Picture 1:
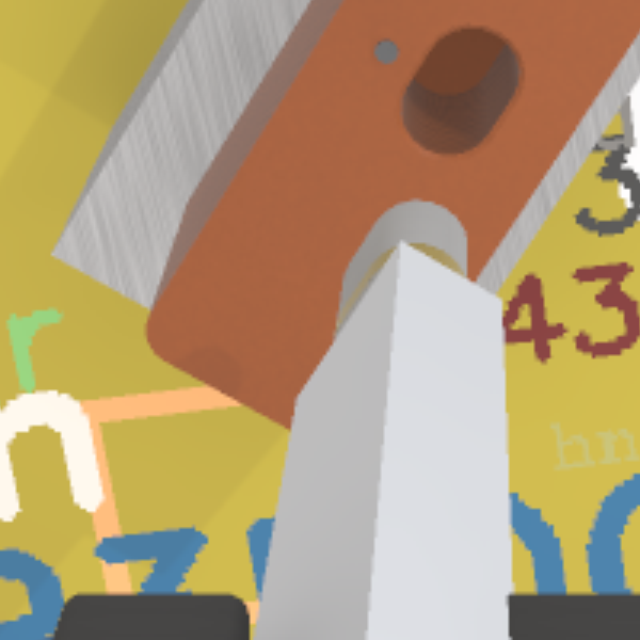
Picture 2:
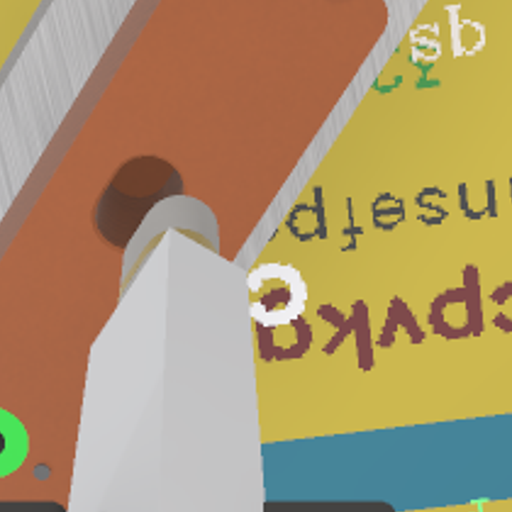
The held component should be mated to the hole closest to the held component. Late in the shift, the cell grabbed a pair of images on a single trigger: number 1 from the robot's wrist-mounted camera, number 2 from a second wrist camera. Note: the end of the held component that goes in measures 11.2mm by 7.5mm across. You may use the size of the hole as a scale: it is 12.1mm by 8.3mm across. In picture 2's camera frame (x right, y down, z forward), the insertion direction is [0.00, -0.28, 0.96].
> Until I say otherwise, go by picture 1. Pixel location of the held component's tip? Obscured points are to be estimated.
(406, 252)

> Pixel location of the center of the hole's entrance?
(459, 93)

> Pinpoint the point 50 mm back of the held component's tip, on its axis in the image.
(380, 584)

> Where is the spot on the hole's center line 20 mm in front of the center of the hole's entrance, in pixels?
(461, 169)

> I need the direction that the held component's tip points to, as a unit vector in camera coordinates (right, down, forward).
[0.01, -0.27, 0.96]

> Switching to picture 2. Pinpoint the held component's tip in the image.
(171, 234)

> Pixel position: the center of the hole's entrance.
(139, 204)

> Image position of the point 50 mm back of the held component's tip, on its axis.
(161, 493)

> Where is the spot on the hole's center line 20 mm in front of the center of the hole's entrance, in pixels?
(131, 271)

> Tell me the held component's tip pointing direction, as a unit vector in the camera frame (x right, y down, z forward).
[-0.01, -0.28, 0.96]

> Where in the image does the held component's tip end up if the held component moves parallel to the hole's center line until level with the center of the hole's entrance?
(175, 159)

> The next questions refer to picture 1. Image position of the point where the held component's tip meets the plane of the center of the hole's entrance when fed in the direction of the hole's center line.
(411, 153)

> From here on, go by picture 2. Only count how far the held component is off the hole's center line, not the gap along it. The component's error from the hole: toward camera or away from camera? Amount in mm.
Toward camera, 5.9 mm.

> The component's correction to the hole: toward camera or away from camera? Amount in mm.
Away from camera, 5.9 mm.

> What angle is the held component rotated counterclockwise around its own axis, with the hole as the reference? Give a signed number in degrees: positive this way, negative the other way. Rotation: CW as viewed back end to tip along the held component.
-1

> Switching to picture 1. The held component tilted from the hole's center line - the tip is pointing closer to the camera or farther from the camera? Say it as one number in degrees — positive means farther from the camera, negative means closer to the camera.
0
